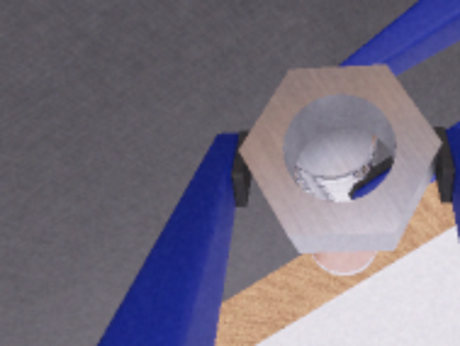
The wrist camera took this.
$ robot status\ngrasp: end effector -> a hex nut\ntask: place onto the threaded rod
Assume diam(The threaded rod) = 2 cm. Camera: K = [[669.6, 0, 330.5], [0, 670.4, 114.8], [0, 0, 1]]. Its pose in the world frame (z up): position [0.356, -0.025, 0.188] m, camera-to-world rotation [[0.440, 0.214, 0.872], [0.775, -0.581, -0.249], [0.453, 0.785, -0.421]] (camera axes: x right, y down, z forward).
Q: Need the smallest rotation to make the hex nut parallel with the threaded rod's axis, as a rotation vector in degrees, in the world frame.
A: [1, 3, -1]

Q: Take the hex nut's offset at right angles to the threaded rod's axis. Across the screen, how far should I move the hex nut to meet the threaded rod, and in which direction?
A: 2 mm to the left

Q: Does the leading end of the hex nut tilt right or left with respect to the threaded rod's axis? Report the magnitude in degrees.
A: Right, 2°

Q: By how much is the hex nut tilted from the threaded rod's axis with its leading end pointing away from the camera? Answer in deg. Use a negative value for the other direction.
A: -2

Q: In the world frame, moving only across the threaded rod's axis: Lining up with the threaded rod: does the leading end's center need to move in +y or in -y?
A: +y

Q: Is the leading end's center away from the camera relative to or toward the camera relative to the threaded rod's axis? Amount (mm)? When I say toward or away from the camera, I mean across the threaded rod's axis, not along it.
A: Toward, 9 mm

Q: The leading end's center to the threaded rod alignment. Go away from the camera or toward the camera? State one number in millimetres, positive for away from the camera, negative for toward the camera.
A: 9
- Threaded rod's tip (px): (330, 135)
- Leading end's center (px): (345, 173)
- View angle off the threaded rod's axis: 18°
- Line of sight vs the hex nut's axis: 17°
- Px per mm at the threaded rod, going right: 4.7
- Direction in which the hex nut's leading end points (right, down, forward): [0.08, 0.37, 0.92]
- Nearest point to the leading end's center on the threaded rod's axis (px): (330, 132)
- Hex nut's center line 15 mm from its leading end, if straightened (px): (343, 152)
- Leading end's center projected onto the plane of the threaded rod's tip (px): (345, 176)
